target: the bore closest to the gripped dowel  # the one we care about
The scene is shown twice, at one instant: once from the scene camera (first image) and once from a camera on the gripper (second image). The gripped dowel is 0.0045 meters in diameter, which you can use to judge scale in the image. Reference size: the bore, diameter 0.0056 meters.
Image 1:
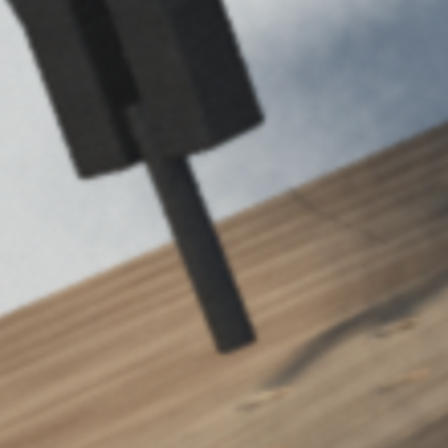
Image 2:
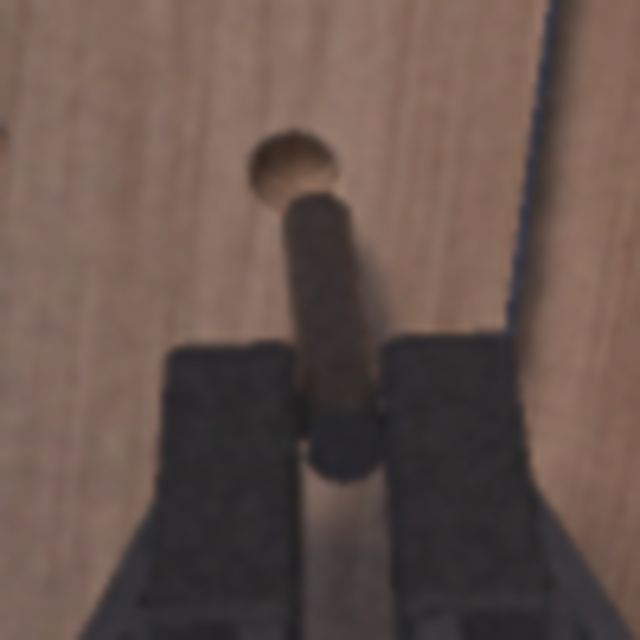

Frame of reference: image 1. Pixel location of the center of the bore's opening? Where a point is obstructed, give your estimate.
(263, 398)
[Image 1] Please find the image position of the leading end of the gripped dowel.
(238, 347)
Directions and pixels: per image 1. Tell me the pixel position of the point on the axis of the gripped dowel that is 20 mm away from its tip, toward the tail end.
(167, 164)
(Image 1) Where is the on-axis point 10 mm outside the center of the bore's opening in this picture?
(231, 308)
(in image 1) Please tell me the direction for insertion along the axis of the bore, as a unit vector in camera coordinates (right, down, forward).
[0.30, 0.89, 0.35]
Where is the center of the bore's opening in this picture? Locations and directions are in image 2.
(293, 177)
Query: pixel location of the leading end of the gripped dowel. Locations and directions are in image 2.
(317, 224)
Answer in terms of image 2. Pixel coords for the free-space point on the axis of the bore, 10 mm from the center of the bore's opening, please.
(294, 248)
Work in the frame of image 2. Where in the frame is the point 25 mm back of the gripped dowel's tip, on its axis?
(343, 430)
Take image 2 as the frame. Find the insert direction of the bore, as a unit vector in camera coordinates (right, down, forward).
[-0.03, -0.24, 0.97]
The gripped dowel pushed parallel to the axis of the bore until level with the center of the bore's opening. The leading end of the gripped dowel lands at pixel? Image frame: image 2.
(316, 184)
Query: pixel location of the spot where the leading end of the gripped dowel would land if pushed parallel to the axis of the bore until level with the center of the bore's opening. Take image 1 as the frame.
(256, 398)
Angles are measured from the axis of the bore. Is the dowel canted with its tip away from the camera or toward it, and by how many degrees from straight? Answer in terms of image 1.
Tip toward the camera, 2°
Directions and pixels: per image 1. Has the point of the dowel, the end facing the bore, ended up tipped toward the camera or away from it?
Toward the camera
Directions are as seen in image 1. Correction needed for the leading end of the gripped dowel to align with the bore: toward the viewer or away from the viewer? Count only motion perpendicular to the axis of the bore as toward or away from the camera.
toward
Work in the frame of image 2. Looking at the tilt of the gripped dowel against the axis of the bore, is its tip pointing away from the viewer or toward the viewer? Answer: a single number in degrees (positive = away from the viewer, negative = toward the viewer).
-1
